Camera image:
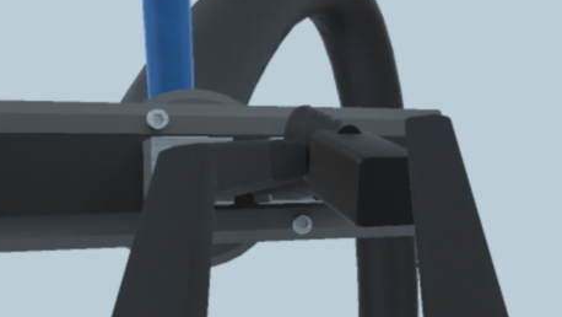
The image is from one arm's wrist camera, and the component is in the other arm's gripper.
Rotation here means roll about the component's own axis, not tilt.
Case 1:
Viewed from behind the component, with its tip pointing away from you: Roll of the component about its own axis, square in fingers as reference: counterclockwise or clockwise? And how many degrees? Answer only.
0 degrees
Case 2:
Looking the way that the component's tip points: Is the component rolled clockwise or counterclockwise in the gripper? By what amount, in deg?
0 degrees
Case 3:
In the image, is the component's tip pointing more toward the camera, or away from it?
Toward
